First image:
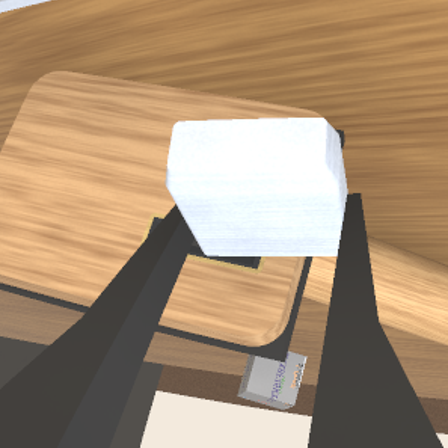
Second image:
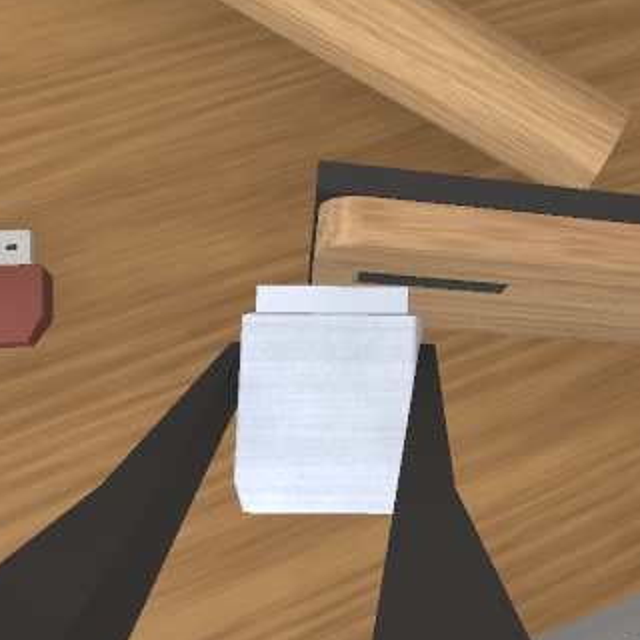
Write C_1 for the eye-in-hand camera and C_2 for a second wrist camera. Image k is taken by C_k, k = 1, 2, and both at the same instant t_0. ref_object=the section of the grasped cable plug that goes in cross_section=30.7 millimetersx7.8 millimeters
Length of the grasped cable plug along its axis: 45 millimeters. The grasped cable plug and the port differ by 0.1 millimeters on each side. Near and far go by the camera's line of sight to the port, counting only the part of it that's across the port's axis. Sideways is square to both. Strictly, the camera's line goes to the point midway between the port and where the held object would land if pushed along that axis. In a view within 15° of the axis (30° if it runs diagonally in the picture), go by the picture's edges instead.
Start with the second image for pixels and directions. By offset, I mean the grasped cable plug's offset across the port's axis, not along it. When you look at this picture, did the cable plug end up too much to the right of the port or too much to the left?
left
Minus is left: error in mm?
-20 mm
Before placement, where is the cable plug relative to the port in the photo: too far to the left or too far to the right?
It's too far to the left.
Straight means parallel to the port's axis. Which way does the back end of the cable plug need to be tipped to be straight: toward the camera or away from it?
The back end needs to be tipped toward the camera.
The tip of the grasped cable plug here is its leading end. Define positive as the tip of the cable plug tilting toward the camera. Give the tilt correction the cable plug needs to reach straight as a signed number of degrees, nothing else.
-2
